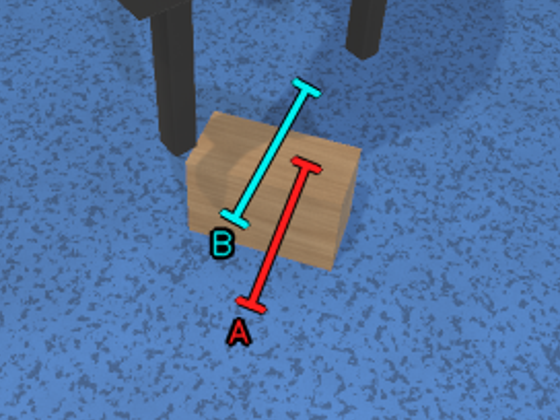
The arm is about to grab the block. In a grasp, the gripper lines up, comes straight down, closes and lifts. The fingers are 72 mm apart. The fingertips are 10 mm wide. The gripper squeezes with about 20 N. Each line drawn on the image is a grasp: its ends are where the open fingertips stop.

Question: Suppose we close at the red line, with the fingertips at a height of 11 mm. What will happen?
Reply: It's held firmly, and lifts cleanly.
